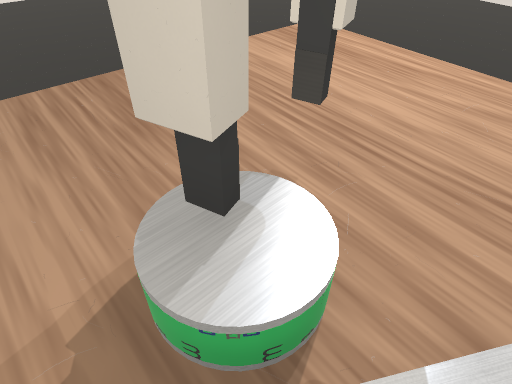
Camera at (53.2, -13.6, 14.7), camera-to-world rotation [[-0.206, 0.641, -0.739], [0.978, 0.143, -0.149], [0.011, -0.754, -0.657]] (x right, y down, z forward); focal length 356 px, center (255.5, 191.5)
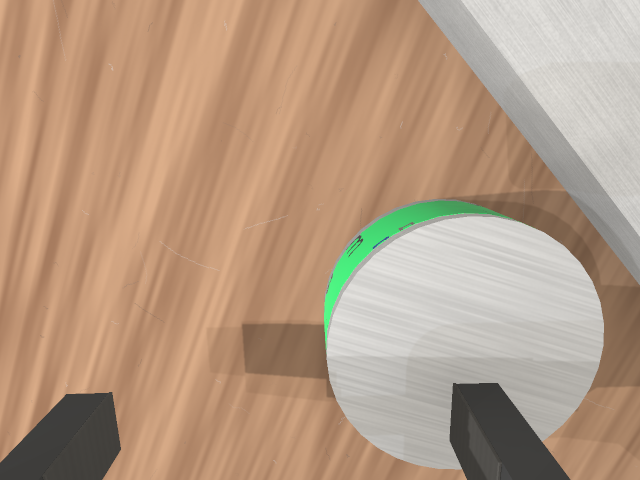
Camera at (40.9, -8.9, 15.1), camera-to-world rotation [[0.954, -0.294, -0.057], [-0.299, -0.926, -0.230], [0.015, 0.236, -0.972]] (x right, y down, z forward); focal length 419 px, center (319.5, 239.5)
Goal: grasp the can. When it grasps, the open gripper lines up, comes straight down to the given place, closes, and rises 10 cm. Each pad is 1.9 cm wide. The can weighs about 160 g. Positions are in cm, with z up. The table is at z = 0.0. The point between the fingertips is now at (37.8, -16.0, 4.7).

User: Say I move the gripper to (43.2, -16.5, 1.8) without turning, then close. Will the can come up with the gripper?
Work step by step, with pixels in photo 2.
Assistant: Open fingertips: (306, 337) and (580, 330)
Their height above the table: 1.8 cm
Way in: clear.
The fingers overlap it by 1.7 cm from their tips.
Width at the pads: 8.4 cm
Once gripped, the pads press on it head-on.
Weight: about 160 g
Center of mass: (447, 327), 0.2 cm horizontally from the middle of where it's gripped
The pads can hold that.
Answer: Yes.

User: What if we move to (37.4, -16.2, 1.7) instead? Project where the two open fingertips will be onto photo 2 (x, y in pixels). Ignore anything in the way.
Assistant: (148, 373) and (416, 366)

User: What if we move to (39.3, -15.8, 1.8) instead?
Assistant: (193, 350) and (466, 343)
